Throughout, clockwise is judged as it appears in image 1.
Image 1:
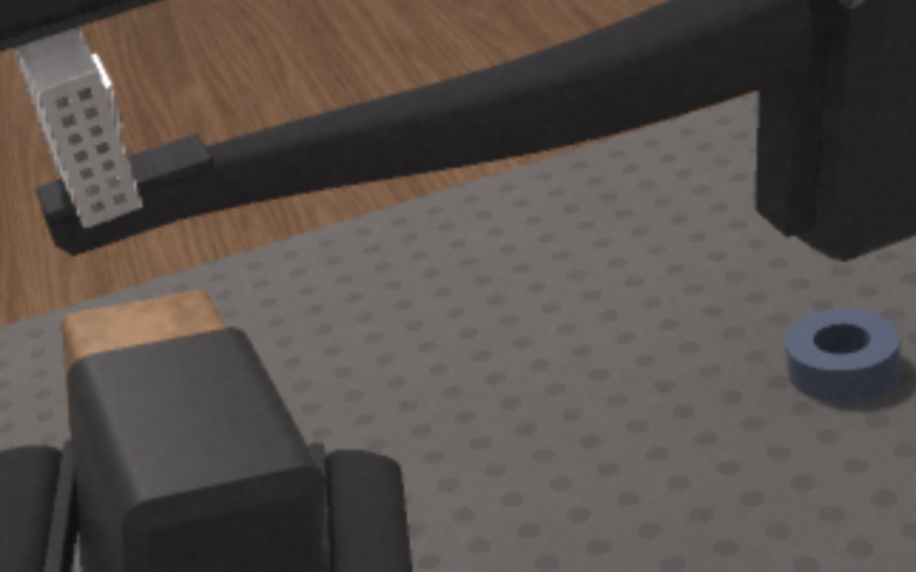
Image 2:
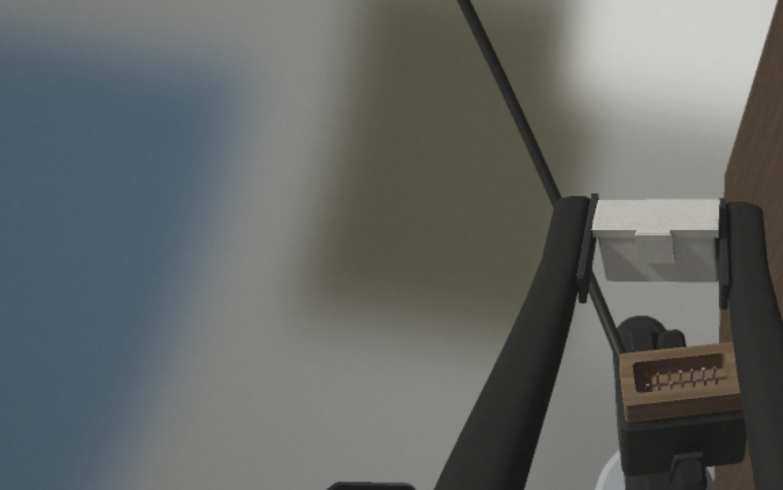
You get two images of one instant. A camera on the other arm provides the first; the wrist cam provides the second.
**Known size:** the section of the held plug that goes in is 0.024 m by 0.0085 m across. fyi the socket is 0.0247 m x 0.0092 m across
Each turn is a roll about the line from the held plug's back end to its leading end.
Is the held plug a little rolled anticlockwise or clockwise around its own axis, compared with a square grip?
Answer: Anticlockwise
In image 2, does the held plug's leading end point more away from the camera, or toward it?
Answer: Away
